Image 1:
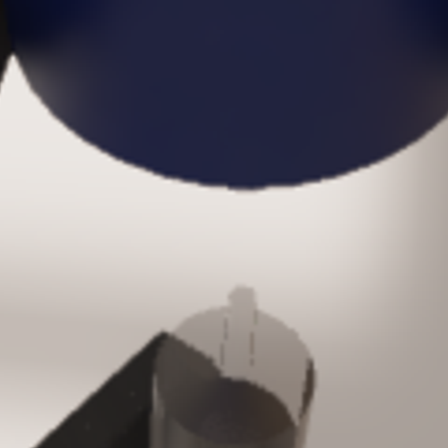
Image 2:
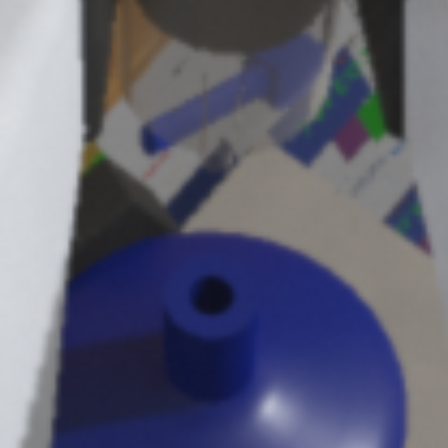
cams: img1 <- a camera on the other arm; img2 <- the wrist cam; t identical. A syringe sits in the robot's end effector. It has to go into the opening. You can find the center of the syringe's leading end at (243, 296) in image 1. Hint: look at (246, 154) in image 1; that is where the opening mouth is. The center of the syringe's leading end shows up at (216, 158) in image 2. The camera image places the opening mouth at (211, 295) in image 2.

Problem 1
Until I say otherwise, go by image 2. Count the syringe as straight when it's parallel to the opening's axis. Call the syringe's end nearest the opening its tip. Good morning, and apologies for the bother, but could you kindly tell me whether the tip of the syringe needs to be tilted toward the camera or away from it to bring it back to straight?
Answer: Toward
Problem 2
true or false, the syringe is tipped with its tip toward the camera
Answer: false
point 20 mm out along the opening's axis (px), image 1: (244, 256)
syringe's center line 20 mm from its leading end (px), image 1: (234, 382)
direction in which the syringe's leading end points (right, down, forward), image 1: [0.06, -0.73, -0.69]
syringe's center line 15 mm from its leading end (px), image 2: (222, 81)
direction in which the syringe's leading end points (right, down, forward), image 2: [-0.01, 0.64, 0.77]
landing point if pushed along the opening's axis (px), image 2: (213, 295)
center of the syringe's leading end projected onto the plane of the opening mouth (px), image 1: (245, 152)
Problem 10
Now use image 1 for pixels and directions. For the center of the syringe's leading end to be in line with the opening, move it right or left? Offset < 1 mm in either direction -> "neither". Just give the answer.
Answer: neither
